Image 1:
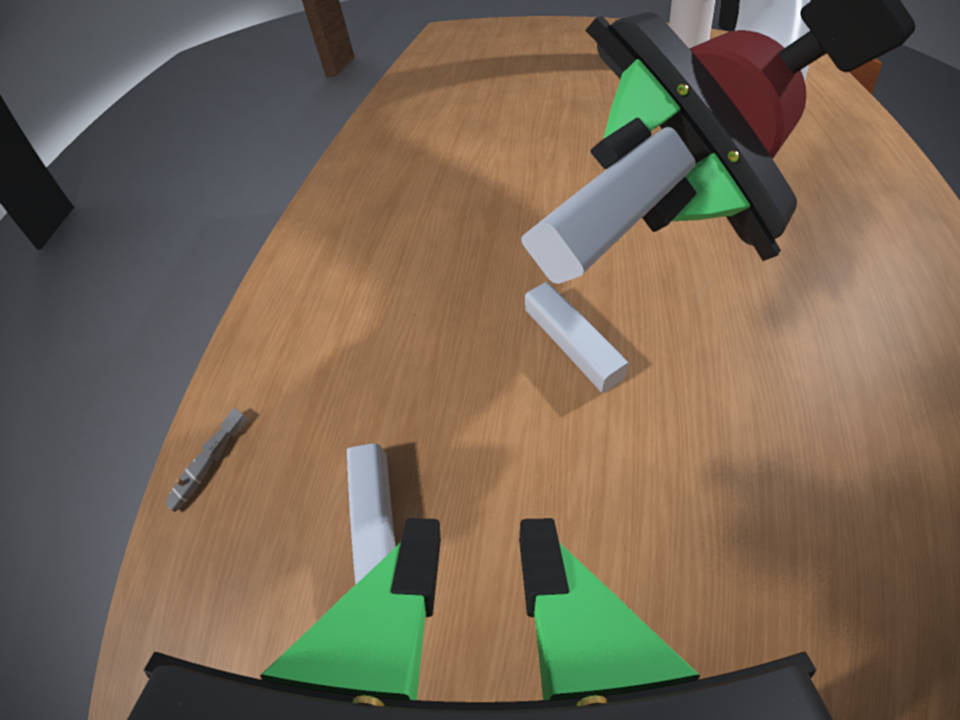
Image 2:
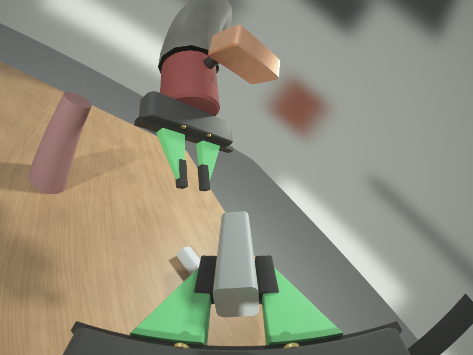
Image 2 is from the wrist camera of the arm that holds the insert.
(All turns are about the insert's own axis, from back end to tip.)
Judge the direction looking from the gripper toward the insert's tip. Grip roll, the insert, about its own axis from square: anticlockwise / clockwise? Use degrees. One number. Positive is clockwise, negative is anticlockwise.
-5

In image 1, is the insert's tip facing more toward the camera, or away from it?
Toward

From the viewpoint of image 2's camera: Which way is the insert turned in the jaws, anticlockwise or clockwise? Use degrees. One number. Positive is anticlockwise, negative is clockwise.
+5
